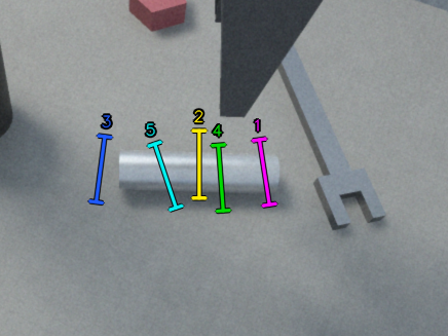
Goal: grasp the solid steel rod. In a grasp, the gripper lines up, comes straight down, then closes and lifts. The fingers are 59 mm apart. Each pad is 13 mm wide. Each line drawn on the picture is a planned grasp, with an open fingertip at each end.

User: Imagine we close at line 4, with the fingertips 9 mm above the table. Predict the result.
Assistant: It's held firmly, and lifts cleanly.
